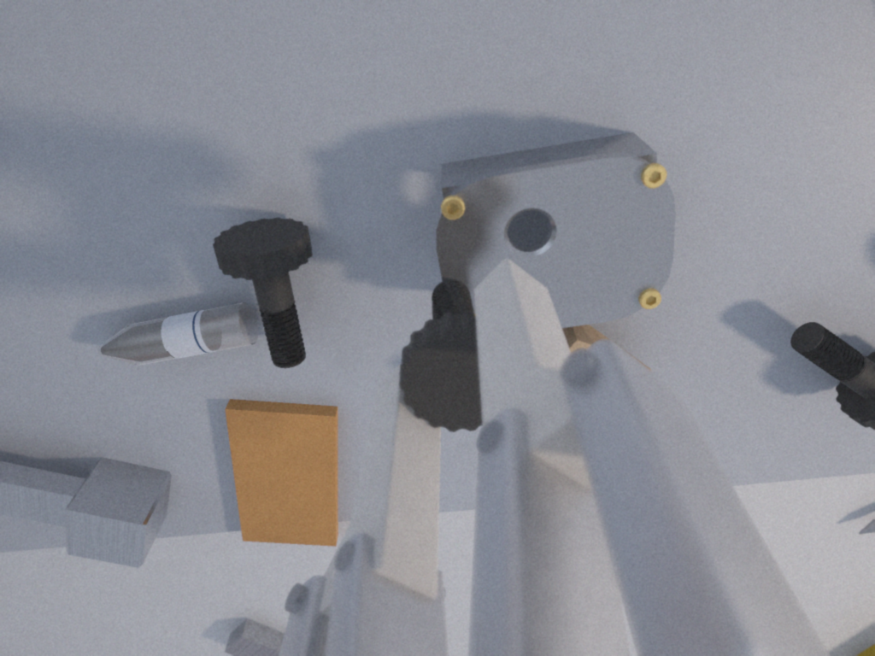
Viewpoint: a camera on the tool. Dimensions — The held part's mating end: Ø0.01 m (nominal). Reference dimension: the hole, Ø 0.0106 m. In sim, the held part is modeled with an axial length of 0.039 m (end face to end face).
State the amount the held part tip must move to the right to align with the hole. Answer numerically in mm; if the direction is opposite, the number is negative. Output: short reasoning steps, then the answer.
Tip at [450, 296], hole at [530, 233]
Gap along the axis ≈ 0.5 mm
Pushed straight in, it lands at [450, 295]
Its miss has a component of 88.6 px to the left
Scale that way ≈ 4.13 px/mm
Offset = 88.6 / 4.13 = 21.5 mm
So: 21.5
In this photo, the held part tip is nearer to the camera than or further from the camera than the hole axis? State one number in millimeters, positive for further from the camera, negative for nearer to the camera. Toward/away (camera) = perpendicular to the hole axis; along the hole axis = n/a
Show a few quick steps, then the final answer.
Tip at [450, 296], hole at [530, 233]
Gap along the axis ≈ 0.5 mm
Pushed straight in, it lands at [450, 295]
Its miss has a component of 47.3 px further from the camera
Scale that way ≈ 3.69 px/mm
Offset = 47.3 / 3.69 = 12.8 mm
So: 12.8
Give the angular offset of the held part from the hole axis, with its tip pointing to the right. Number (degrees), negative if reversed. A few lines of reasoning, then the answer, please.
Tip at [450, 296]
30 mm back along its center line: [458, 358]
If it were straight, that would be at [453, 367]
The difference has a component of 6.6 px to the right
At about 4.83 px/mm, that's 6.6 / 4.83 = 1.4 mm
Its back end leans asin(1.4 / 30) = 3° that way, so its tip points to the left
So: -3
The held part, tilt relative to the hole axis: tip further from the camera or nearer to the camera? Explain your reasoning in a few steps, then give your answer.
If it were straight, the held part would be seen about 29° from end-on
It's seen about 26° from end-on
Its back end leans 29 - 26 = 3° nearer to the camera, so its tip points further from the camera
So: further
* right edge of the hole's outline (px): [552, 228]
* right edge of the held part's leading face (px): [469, 292]
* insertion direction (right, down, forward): [0.00, -0.53, 0.85]
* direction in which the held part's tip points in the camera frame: [-0.03, -0.48, 0.88]
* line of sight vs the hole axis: 25 deg
